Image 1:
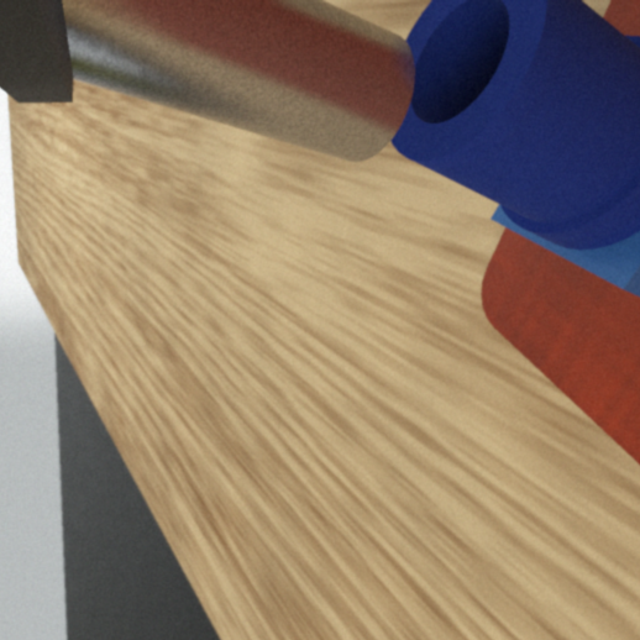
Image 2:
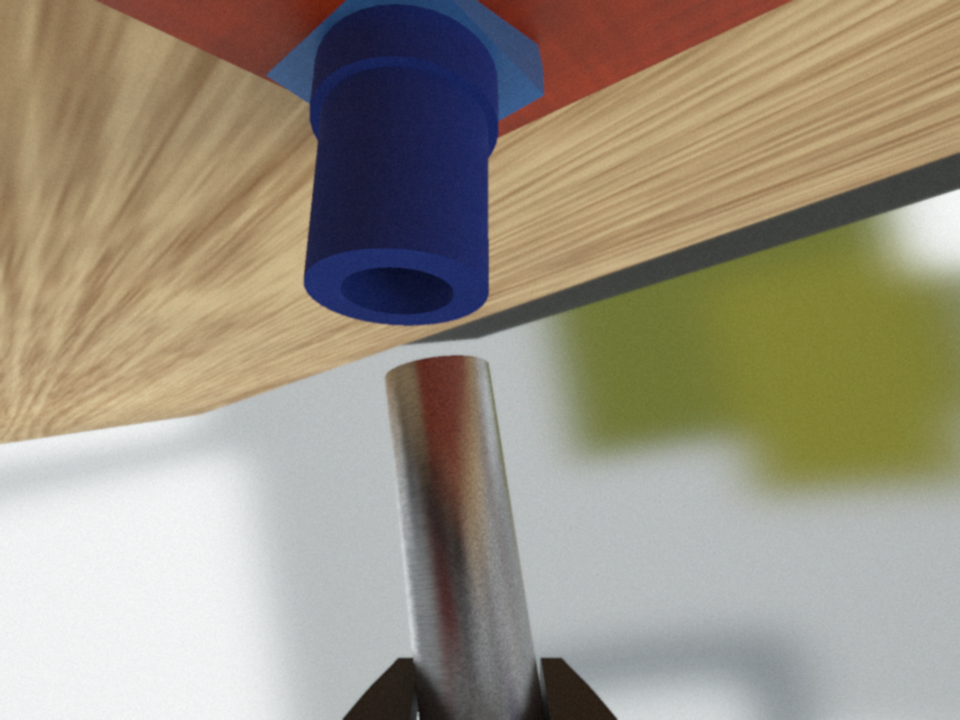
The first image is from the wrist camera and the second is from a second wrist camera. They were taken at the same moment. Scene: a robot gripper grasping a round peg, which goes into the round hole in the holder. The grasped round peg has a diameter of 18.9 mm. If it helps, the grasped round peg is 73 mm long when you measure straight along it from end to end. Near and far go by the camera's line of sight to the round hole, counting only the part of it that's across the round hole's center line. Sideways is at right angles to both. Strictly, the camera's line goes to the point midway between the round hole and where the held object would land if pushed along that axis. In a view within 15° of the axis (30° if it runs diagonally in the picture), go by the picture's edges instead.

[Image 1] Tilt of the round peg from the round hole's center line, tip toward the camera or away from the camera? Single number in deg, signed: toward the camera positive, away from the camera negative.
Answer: -7
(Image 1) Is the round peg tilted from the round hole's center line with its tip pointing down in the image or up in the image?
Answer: Up
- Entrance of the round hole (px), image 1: x=456, y=60
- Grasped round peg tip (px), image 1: x=368, y=99
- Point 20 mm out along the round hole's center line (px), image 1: x=364, y=2
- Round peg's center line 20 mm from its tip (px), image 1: x=266, y=61
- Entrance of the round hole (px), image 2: x=398, y=293
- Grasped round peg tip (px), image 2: x=437, y=372
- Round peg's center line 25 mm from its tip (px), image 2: x=455, y=514
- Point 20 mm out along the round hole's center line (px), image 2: x=392, y=406
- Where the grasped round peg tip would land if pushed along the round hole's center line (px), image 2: x=438, y=311
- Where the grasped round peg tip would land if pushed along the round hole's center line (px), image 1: x=420, y=127
